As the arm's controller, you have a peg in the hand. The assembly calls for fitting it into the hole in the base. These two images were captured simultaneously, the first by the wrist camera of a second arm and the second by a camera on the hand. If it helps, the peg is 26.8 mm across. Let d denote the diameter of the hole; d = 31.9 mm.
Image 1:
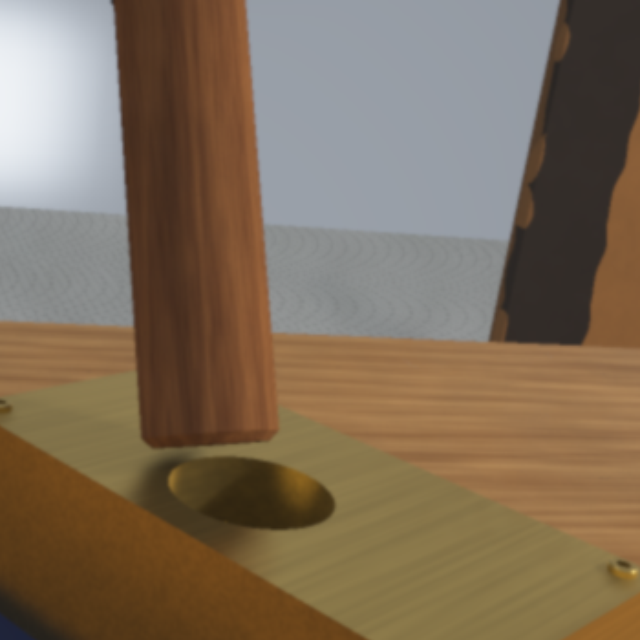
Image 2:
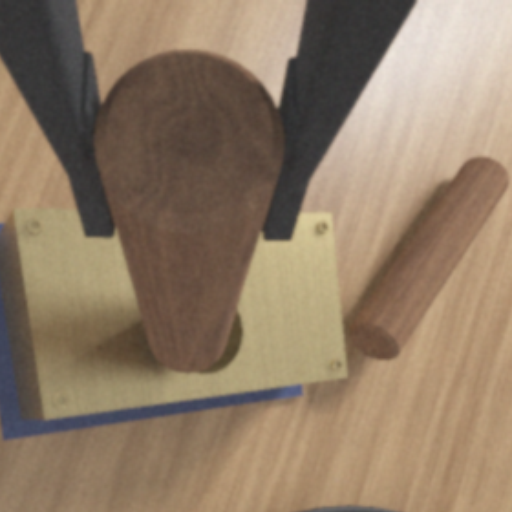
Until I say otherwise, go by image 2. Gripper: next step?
Swing the peg's tail end 13° toward the bottom of the picture and 23° away from the viewer, pivoting on its tip. Move the peg 10.2 mm away from the viewer. Then push it straight in.
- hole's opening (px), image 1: [251, 490]
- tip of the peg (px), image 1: [210, 444]
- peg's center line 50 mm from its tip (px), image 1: [192, 191]
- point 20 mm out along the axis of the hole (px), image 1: [267, 392]
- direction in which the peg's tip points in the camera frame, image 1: [0.06, 0.99, -0.13]
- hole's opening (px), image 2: [204, 329]
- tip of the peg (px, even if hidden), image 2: [187, 335]
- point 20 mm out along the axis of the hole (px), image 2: [232, 321]
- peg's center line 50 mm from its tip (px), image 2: [188, 291]
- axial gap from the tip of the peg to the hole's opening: 6.0 mm
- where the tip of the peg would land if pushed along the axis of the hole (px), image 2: [180, 337]
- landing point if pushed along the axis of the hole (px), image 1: [206, 473]
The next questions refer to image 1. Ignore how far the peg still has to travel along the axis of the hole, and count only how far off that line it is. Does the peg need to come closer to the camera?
Yes.
